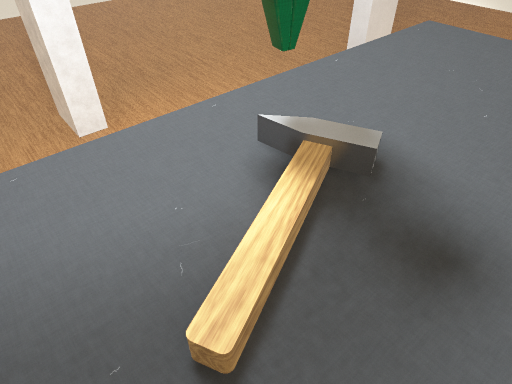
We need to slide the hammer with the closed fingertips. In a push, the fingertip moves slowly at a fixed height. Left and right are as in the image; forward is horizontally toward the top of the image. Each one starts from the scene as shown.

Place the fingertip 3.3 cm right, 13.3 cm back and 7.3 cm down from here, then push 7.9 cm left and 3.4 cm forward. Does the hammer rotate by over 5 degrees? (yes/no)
yes

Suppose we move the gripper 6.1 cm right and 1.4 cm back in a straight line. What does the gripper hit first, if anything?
Nothing

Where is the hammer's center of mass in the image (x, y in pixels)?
[321, 149]

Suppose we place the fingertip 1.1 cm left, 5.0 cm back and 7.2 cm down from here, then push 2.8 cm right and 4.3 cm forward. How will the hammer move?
It slides, and turns clockwise by about 30° (seen from above).

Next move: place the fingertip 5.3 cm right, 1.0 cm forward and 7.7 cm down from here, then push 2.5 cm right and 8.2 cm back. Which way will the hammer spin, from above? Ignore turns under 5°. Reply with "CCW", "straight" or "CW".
CW

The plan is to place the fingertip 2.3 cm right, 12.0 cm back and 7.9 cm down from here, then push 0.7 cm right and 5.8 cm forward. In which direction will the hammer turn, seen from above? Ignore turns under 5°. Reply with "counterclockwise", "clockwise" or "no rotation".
clockwise

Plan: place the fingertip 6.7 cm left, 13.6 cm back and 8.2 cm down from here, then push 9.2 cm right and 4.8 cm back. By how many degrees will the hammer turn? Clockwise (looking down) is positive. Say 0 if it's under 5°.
-29

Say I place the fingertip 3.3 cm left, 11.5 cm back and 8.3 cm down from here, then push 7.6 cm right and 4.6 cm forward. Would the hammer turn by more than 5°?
Yes

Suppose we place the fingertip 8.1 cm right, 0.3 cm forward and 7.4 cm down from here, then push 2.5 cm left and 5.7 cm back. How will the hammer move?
It slides, and turns clockwise by about 40° (seen from above).

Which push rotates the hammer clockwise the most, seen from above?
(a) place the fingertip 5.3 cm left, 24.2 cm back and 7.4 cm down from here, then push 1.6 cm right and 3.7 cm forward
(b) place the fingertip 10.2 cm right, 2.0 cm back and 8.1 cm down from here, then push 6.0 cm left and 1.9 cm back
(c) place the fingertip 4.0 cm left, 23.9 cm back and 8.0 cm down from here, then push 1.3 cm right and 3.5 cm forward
(b)
